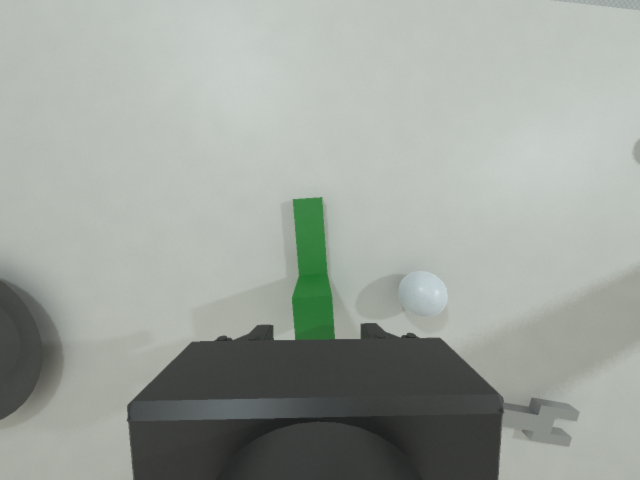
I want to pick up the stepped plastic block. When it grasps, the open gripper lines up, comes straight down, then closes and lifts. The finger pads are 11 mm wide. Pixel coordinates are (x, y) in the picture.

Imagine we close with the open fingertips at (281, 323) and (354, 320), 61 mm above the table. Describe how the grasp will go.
It's held firmly, and lifts cleanly.
